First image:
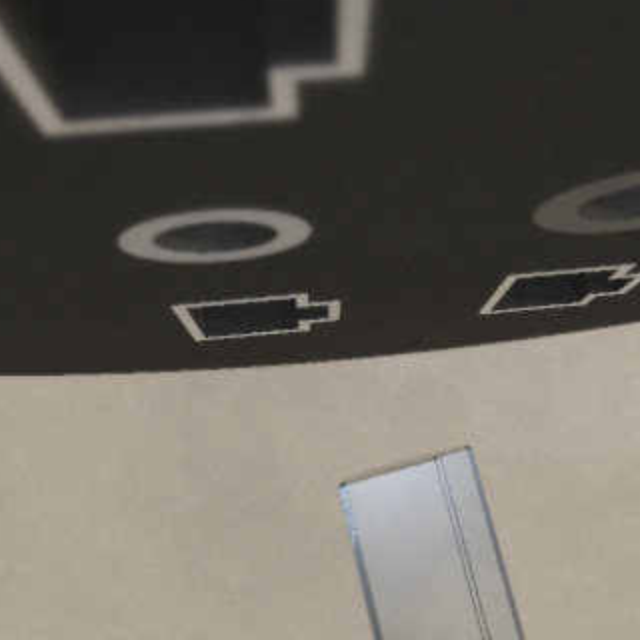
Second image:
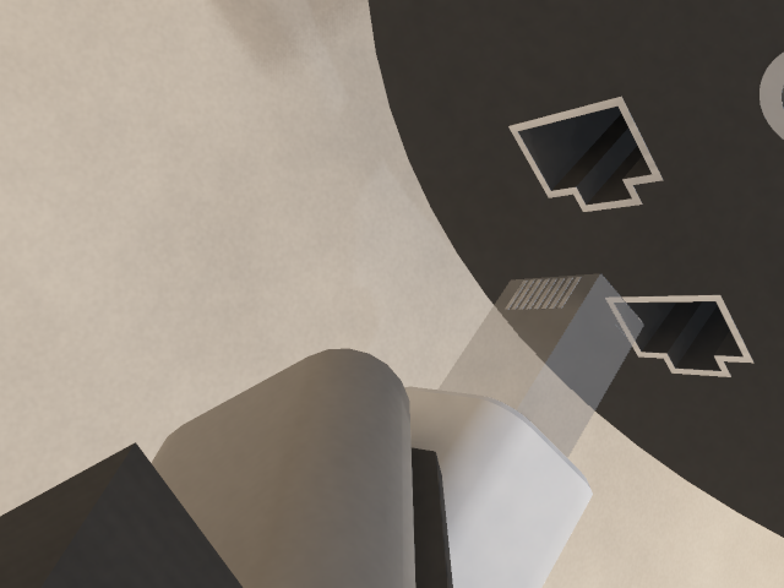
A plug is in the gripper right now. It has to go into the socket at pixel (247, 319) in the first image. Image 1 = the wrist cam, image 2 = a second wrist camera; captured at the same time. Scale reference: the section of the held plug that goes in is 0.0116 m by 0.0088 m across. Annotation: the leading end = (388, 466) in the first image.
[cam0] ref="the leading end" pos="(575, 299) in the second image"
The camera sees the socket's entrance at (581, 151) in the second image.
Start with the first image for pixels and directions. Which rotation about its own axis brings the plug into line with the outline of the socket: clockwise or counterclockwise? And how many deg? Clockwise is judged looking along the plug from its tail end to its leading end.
clockwise, 3.9°

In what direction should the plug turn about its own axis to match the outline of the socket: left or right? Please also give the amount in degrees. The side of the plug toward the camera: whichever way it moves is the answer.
right, 3.9°

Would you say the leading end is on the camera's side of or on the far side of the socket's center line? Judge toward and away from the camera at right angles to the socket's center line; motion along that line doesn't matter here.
camera's side

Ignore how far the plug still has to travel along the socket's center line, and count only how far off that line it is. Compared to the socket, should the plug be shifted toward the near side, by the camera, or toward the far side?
Toward the far side, 1.3 mm.

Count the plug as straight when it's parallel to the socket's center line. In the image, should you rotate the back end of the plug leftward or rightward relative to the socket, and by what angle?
Leftward, 9.3°

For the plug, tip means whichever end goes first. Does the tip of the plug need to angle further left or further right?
Further right

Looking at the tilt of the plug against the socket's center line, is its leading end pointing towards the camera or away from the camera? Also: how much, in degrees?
towards, 2.9°

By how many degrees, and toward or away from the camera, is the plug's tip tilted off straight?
2.9 degrees, toward the camera.
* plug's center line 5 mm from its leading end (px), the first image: (408, 544)
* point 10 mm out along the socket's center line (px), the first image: (255, 466)
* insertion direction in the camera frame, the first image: [-0.11, -0.94, 0.34]
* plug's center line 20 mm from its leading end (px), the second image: (459, 485)
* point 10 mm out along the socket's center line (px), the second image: (524, 215)
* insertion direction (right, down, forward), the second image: [0.62, -0.64, 0.46]
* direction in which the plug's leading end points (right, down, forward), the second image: [0.55, -0.76, 0.36]
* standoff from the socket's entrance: 11.0 mm
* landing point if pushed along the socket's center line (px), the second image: (633, 226)
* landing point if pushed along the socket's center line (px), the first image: (372, 303)
